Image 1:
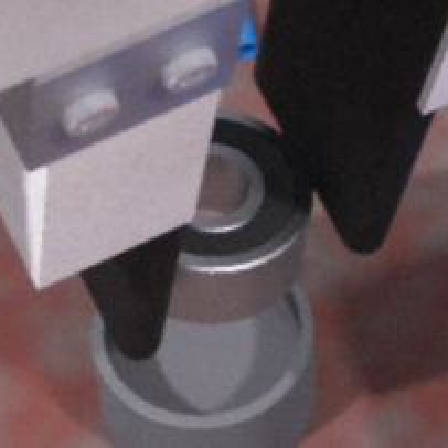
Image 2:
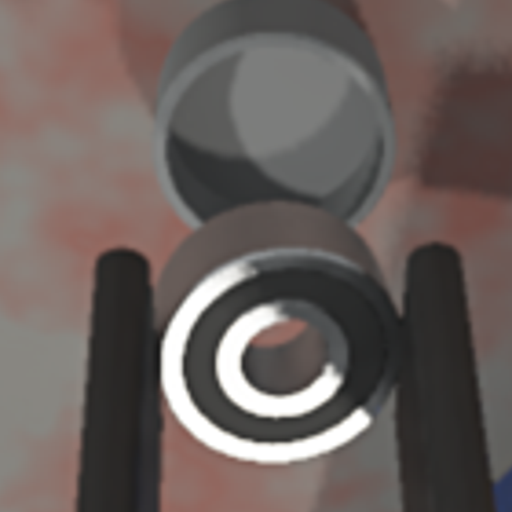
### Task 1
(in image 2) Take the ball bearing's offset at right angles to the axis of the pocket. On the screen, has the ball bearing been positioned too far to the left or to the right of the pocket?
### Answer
It has been positioned too far to the left.

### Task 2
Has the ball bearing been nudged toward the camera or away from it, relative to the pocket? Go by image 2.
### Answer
Away from it

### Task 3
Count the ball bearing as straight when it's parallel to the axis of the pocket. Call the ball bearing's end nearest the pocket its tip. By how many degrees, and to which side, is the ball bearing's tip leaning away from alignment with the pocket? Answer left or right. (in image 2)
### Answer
7 degrees, left

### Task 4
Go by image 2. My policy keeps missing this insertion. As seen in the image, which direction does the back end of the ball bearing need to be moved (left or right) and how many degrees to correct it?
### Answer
Left, 7 degrees

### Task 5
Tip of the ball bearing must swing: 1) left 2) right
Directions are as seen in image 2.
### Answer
2
